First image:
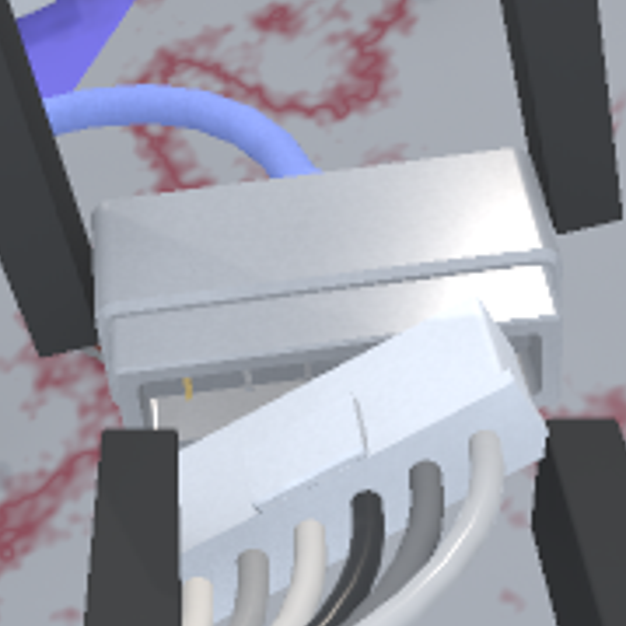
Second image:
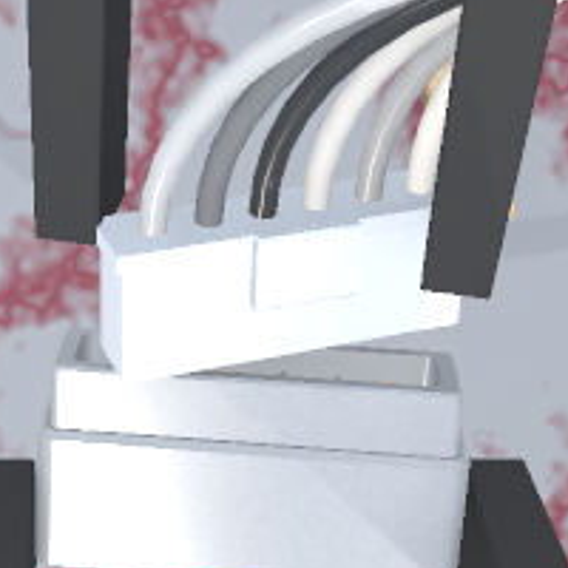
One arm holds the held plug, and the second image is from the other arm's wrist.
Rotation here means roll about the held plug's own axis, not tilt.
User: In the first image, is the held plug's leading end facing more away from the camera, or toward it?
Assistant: away
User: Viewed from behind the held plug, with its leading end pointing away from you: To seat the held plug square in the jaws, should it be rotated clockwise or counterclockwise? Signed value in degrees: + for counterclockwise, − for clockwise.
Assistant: -31
